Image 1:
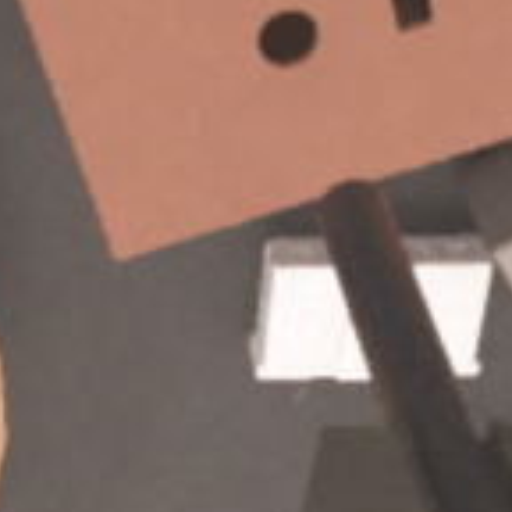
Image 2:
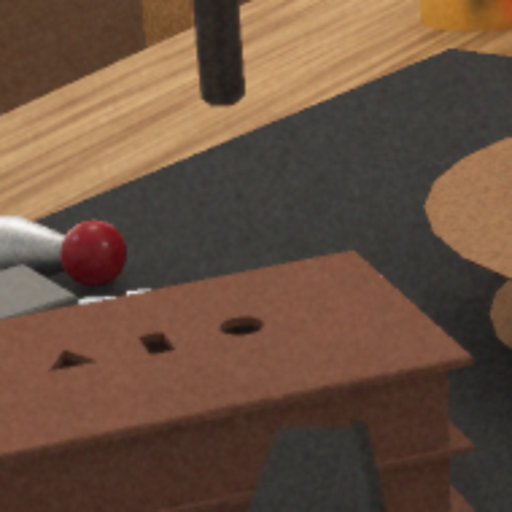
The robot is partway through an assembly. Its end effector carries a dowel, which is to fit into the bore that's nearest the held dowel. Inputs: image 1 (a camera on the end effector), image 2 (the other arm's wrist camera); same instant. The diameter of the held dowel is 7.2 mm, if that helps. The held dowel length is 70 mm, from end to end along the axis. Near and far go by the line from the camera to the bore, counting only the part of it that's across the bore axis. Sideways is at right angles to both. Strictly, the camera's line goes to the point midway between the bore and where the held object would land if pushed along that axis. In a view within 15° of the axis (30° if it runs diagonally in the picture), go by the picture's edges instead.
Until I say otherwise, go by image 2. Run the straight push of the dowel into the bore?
Yes. It's lined up and straight, so guide it straight in.
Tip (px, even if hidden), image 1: (348, 203)
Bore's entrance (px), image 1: (288, 39)
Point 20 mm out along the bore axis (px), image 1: (316, 116)
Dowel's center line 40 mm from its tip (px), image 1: (438, 446)
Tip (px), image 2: (223, 102)
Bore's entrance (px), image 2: (241, 325)
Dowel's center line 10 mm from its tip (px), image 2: (218, 40)
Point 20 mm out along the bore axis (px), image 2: (232, 215)
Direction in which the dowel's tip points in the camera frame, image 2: [0.12, 0.89, 0.45]
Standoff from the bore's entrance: 39.3 mm
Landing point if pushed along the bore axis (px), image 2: (241, 325)
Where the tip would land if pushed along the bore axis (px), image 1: (288, 39)
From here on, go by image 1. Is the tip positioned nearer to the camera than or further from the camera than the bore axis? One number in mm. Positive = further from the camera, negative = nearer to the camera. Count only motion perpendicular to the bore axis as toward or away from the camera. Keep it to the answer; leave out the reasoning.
0.0
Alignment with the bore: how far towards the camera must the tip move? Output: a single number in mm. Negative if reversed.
0.0
